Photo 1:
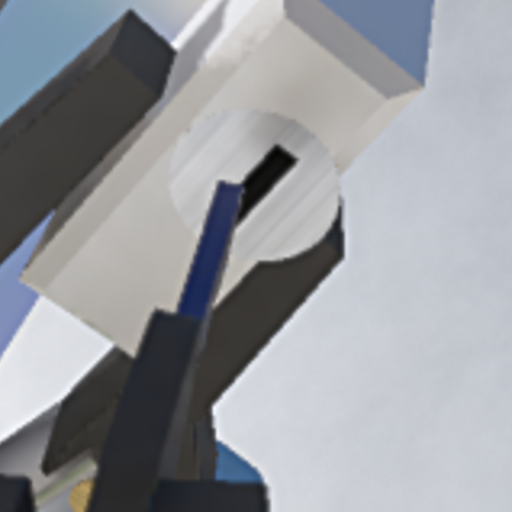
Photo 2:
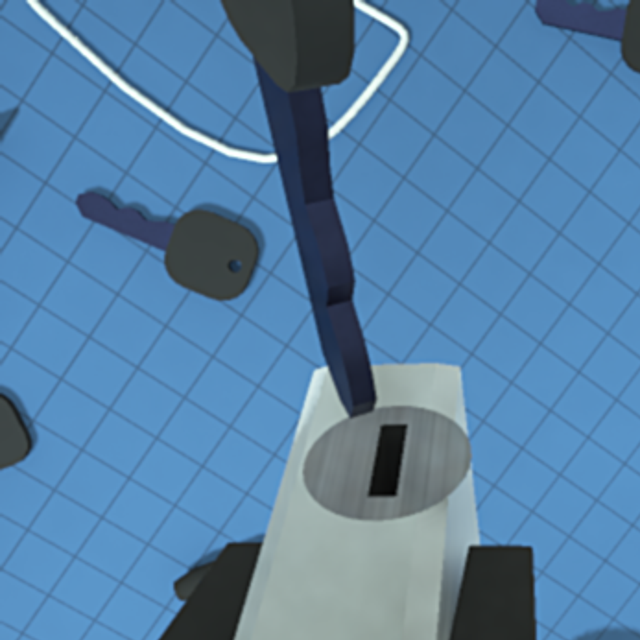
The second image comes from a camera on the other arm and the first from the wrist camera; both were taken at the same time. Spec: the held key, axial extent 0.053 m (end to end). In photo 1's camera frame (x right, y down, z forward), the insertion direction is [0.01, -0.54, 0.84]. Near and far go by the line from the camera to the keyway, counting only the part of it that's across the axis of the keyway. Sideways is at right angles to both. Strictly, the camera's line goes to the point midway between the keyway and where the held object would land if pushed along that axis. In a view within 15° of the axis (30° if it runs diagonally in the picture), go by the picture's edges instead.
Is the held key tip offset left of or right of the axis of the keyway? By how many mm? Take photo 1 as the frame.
left, 1.6 mm

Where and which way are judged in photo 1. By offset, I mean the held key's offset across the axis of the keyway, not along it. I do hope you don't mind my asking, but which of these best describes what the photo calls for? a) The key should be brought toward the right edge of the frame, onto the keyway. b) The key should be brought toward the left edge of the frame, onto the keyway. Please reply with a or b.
a

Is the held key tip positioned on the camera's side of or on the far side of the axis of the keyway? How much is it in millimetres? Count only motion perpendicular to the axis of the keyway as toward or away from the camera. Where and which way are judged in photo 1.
camera's side, 0.6 mm

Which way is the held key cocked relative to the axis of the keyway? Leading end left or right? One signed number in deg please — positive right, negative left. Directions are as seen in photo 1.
-0.6

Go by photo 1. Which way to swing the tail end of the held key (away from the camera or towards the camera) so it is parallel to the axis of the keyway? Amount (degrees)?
towards, 0.3°

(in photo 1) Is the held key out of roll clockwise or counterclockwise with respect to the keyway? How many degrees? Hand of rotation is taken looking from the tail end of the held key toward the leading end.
counterclockwise, 26.7°

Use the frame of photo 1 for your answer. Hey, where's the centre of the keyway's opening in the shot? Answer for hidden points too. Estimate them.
(254, 187)

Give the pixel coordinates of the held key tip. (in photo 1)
(226, 210)

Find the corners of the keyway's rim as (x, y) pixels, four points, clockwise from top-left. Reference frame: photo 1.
(276, 142), (299, 160), (234, 230), (210, 213)

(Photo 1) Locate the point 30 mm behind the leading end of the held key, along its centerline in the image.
(157, 436)

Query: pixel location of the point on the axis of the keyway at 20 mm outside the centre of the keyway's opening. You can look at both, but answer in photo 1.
(216, 312)

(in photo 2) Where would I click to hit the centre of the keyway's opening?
(388, 459)

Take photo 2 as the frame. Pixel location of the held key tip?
(356, 406)

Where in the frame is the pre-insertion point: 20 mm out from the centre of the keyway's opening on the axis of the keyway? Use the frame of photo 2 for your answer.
(348, 263)

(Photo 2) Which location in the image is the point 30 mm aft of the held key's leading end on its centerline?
(275, 24)

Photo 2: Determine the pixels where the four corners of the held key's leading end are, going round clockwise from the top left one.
(340, 400), (362, 393), (373, 411), (350, 418)

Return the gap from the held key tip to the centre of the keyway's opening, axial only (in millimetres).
6.3 mm

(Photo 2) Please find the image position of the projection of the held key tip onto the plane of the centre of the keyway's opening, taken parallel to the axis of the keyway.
(368, 460)

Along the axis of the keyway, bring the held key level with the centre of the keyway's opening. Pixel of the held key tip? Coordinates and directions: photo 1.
(238, 175)
